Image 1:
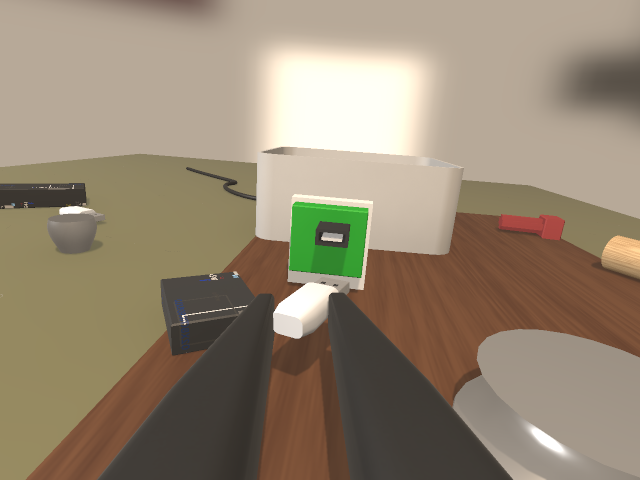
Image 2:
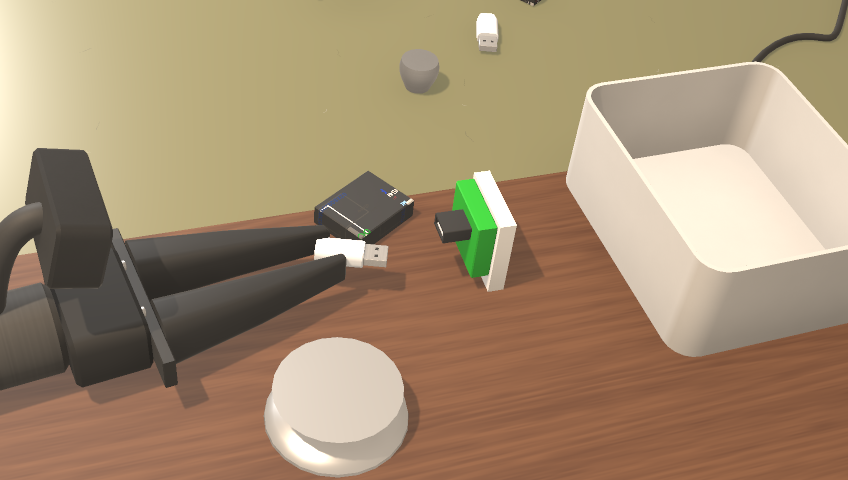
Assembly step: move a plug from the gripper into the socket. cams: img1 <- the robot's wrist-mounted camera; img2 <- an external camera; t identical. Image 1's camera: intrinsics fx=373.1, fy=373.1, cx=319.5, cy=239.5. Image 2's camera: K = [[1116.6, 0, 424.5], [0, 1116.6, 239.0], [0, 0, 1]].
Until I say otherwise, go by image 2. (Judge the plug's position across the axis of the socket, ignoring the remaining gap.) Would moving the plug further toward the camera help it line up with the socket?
Yes
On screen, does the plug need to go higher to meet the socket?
Yes
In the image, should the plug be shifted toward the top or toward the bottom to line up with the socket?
Toward the top
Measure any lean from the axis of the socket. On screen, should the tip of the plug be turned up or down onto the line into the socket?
up
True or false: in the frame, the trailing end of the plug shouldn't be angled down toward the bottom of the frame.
False
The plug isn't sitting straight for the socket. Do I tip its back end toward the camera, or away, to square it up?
Toward
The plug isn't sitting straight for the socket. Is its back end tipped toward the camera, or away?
Away
